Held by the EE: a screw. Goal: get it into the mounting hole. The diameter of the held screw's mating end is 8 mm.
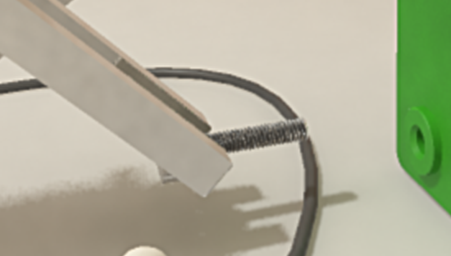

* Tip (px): (304, 128)
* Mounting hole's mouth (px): (417, 142)
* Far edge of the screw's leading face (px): (301, 129)
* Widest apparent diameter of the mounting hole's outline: 26 px
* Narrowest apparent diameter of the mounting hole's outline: 10 px
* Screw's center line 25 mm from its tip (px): (231, 141)
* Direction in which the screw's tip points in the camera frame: [0.95, -0.18, 0.26]
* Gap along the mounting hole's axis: 36.2 mm
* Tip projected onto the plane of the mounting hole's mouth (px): (405, 111)

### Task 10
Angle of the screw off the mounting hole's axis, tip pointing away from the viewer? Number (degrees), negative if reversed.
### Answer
0

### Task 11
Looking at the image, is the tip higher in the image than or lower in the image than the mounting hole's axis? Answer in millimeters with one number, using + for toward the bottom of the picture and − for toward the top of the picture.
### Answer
-10.8

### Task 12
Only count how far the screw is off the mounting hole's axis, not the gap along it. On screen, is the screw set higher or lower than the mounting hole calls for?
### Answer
higher

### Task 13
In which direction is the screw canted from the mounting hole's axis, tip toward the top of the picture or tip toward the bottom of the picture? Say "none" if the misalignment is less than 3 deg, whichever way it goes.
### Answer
none

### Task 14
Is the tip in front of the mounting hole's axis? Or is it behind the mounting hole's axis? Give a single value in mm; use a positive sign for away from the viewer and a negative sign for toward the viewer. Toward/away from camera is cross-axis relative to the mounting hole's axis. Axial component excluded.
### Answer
6.2

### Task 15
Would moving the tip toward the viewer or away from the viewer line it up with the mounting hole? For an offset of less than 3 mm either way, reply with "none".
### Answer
Toward
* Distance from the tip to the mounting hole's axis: 12.5 mm
